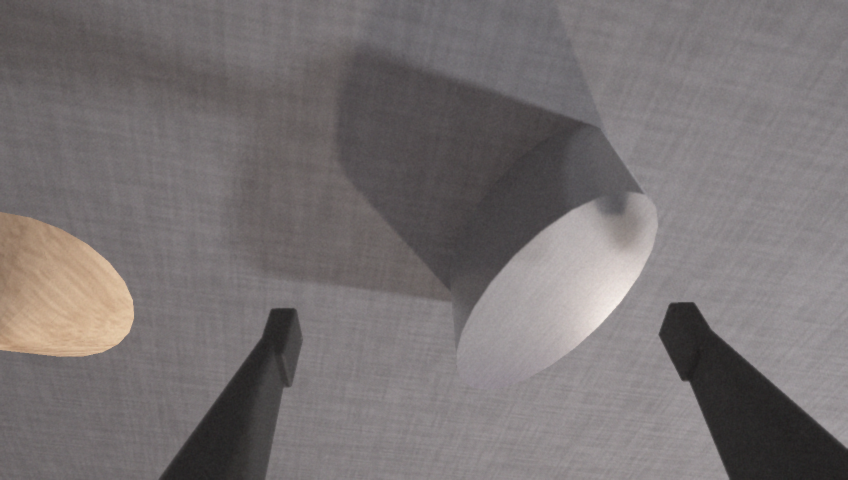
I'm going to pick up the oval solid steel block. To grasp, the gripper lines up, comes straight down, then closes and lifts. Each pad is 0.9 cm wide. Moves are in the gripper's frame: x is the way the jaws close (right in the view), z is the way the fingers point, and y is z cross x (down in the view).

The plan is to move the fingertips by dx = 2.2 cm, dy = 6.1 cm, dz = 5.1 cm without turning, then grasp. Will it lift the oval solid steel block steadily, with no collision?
No

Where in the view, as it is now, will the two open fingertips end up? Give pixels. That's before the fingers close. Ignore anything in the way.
[400, 342] and [632, 338]

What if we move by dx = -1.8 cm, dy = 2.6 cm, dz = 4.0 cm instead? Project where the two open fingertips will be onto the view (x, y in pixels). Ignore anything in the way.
[281, 296] and [549, 292]

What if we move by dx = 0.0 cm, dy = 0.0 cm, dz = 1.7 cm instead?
[311, 281] and [640, 276]
